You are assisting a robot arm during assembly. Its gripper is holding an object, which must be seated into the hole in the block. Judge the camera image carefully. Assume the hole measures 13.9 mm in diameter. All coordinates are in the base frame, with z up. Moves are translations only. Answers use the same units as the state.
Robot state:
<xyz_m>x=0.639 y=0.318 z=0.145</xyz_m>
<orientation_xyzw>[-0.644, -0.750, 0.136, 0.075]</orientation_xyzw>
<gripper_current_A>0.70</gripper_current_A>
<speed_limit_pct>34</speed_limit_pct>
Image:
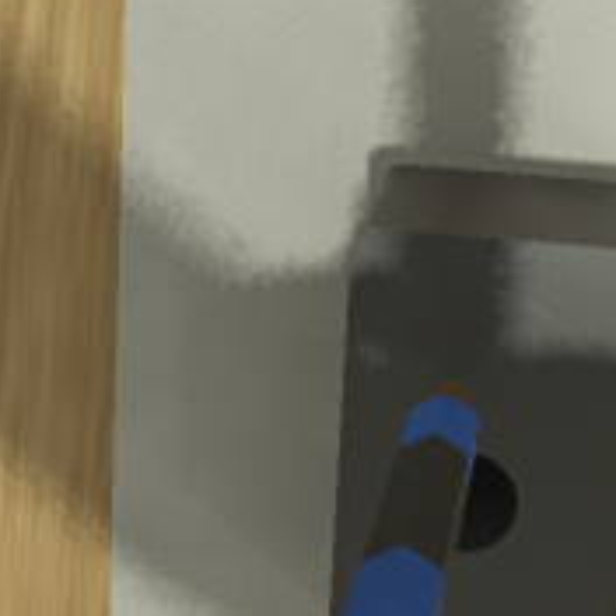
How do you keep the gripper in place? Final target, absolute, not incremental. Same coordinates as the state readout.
x=0.639 y=0.318 z=0.145
